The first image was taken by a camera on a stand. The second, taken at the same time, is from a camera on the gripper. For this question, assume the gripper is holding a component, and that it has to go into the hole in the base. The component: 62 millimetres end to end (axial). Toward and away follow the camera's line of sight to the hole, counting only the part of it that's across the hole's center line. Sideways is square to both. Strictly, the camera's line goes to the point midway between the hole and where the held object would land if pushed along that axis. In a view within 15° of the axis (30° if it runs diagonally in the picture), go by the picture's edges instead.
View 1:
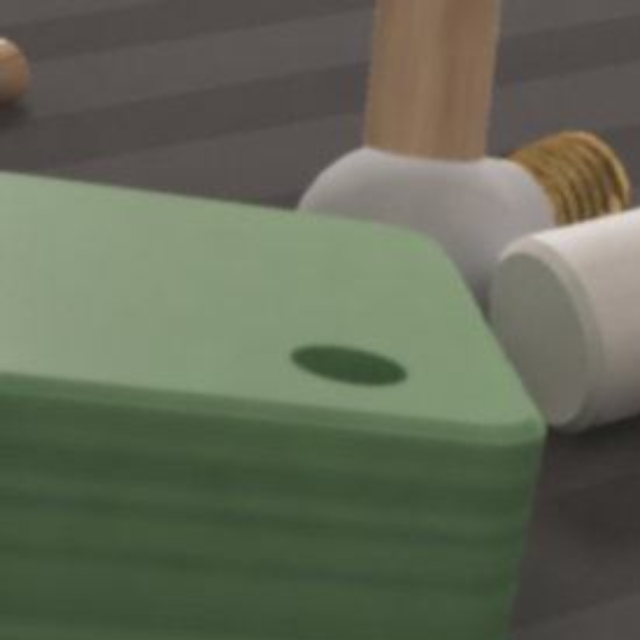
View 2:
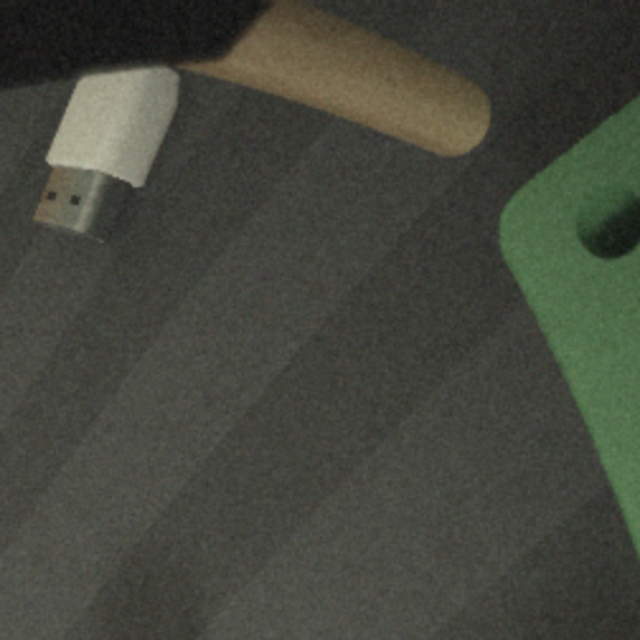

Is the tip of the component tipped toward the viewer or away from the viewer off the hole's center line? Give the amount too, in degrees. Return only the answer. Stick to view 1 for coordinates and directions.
Toward, 6.9°
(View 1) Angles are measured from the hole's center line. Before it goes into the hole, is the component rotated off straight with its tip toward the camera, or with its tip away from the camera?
It's rotated with its tip toward the camera.
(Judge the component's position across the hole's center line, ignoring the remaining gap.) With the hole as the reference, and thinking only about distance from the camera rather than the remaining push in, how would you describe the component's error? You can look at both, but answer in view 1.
Closer to the camera than the target
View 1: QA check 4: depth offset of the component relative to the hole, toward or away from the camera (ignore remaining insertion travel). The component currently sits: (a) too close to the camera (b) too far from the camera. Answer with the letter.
a
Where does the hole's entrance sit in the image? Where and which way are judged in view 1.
(349, 365)
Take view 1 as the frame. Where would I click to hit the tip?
(423, 151)
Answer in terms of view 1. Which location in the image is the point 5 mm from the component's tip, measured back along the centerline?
(431, 73)
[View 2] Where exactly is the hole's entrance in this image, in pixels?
(610, 220)
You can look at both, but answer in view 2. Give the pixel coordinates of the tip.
(451, 116)
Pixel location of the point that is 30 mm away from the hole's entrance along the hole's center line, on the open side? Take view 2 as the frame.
(364, 92)
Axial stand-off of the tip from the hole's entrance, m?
0.017 m
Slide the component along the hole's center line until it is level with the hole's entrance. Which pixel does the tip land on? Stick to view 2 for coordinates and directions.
(572, 182)
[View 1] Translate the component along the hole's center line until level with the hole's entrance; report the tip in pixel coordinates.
(381, 397)
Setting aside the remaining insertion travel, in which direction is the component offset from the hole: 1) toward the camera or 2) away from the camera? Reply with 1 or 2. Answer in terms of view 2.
2
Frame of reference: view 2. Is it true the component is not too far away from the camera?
No
